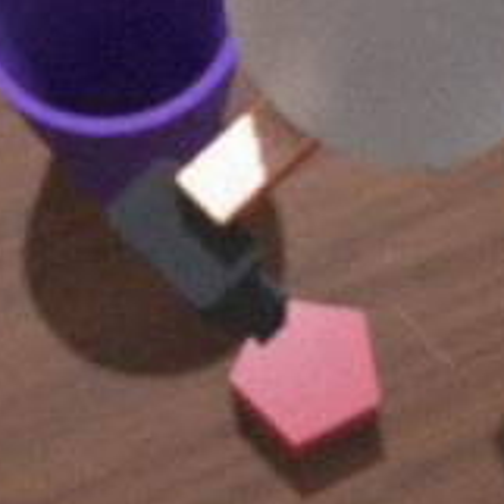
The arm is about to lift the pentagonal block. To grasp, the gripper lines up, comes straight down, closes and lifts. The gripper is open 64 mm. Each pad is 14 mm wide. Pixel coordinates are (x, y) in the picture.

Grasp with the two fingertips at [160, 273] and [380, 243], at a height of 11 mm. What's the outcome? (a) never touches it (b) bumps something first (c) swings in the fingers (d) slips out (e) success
a
